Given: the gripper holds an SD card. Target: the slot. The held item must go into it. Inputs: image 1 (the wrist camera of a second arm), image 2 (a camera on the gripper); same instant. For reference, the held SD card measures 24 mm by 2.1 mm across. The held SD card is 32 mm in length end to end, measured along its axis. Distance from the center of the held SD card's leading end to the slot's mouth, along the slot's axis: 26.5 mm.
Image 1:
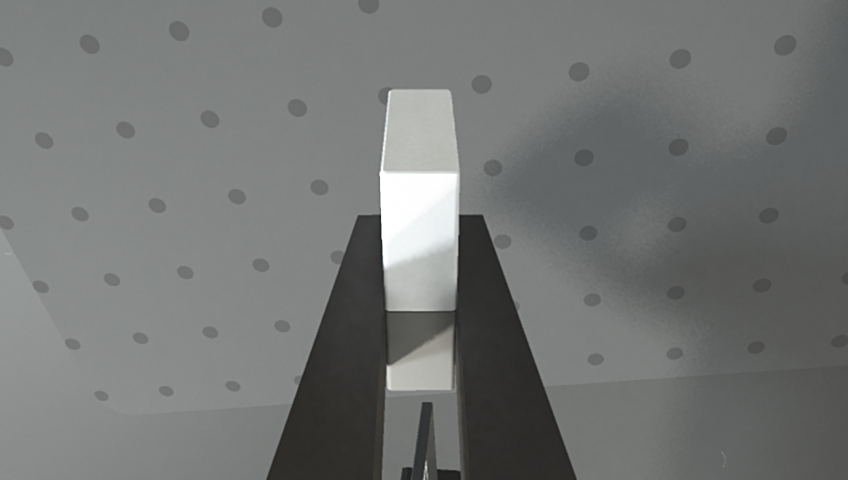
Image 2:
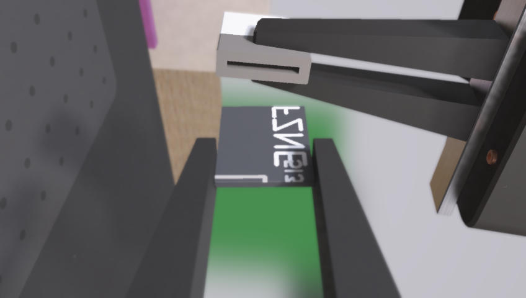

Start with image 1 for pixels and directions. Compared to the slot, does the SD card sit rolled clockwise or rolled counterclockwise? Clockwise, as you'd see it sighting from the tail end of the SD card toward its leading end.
counterclockwise
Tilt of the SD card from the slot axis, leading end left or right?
left
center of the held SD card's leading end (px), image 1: (421, 445)
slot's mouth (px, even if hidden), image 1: (420, 325)
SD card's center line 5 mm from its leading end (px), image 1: (423, 465)
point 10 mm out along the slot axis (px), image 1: (420, 373)
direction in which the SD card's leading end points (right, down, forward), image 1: [-0.06, -0.88, -0.48]
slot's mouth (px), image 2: (263, 67)
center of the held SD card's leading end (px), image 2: (263, 108)
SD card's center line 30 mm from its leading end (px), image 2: (264, 179)
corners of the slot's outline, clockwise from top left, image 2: (227, 60), (299, 67), (298, 74), (226, 67)
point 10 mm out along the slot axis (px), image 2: (263, 81)
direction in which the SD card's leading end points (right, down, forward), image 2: [-0.01, -0.63, 0.77]
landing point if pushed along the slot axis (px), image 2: (263, 67)
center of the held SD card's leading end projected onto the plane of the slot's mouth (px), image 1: (420, 325)
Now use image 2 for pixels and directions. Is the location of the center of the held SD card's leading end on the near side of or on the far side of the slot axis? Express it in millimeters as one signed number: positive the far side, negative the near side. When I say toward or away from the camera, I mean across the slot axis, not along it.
0.0
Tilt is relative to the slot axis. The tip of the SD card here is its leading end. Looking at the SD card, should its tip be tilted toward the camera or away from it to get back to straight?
away
